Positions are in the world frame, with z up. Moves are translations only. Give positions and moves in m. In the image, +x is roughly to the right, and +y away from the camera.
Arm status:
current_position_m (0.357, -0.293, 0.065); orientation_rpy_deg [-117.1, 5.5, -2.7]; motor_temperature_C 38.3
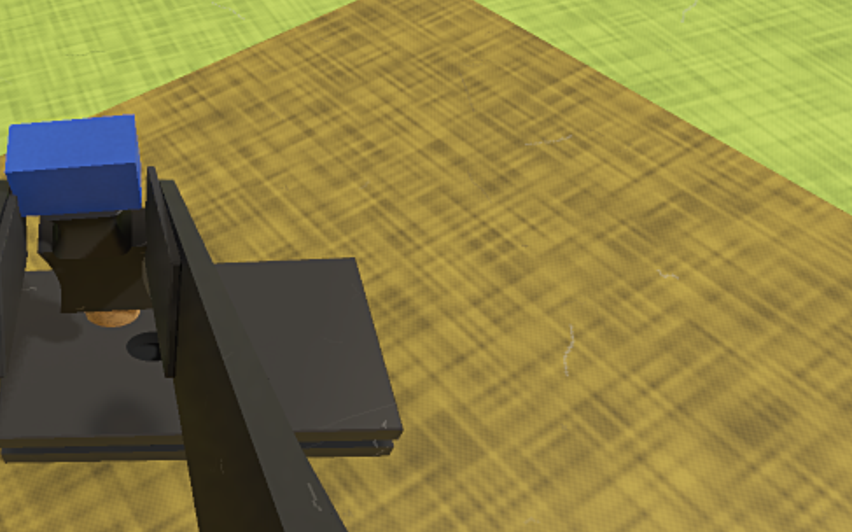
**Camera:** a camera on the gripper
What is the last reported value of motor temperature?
38.3 C

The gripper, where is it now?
(0.357, -0.293, 0.065)

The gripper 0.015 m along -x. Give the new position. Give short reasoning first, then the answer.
Now at (0.357, -0.293, 0.065)
Move by (-0.015, 0.000, 0.000)
x: 0.357 - 0.015 = 0.342
y: -0.293 + 0.000 = -0.293
z: 0.065 + 0.000 = 0.065
So: (0.342, -0.293, 0.065)
